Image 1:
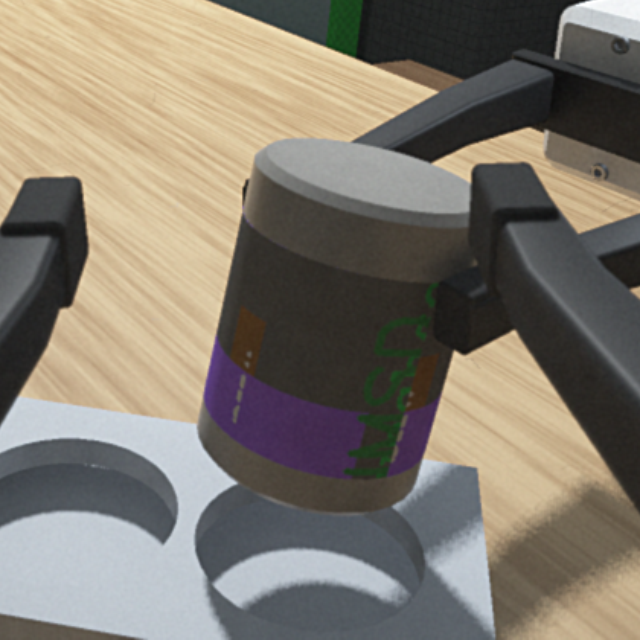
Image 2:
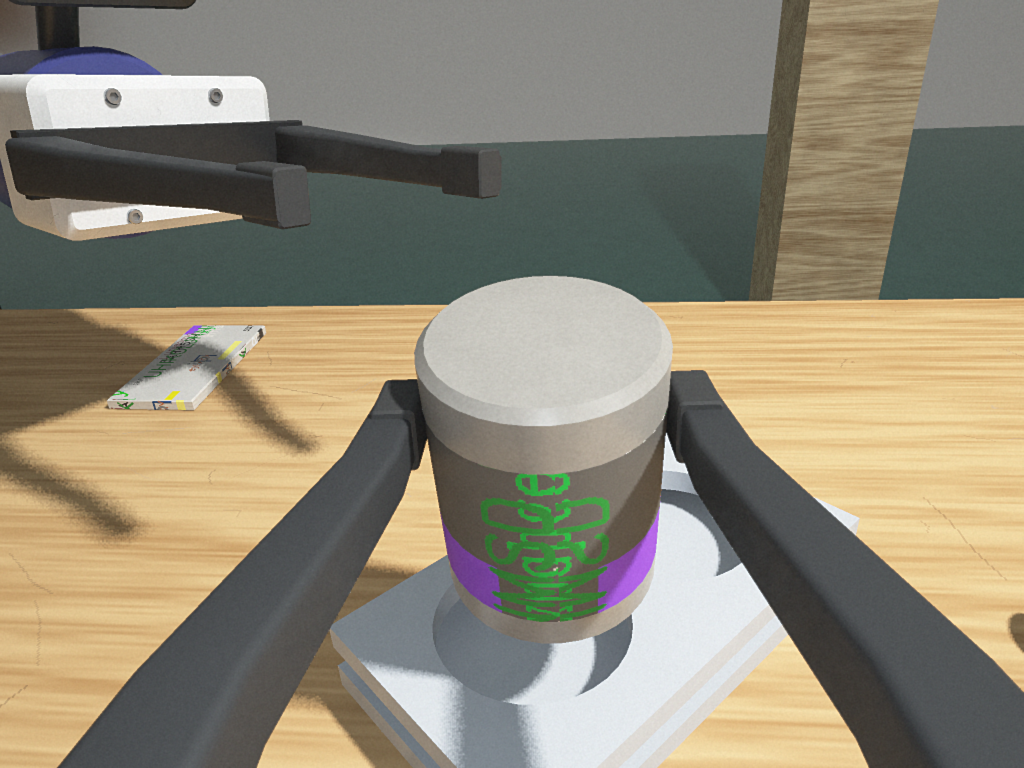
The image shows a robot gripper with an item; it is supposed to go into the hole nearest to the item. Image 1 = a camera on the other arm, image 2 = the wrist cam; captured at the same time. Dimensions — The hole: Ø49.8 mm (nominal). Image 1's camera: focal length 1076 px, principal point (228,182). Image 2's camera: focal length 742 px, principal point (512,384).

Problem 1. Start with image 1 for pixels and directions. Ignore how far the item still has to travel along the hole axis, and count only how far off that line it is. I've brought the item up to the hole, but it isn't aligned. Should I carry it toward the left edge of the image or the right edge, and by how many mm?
The right edge, 3.4 mm
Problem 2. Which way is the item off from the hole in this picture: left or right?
left
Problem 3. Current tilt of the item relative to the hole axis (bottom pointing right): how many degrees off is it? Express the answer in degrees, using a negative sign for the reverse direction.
-6.2
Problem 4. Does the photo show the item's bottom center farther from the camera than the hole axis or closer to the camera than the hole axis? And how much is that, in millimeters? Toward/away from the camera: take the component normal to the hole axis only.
farther, 4.2 mm
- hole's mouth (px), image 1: (309,544)
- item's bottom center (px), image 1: (304,453)
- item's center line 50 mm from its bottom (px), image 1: (359,235)
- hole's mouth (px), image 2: (532,619)
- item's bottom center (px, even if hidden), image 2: (551,559)
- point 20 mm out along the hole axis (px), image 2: (529,557)
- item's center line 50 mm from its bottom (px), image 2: (544,391)
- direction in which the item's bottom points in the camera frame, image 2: [0.06, 0.80, 0.60]
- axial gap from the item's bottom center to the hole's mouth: 20.1 mm
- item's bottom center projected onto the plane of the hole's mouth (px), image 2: (553,621)
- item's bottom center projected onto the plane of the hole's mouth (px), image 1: (295,529)
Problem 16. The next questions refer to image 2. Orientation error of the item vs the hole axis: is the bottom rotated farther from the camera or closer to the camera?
farther
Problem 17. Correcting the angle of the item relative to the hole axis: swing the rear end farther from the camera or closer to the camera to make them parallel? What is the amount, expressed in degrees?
farther, 8.3 deg
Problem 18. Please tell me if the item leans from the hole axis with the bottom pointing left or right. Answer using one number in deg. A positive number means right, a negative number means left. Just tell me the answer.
0.8
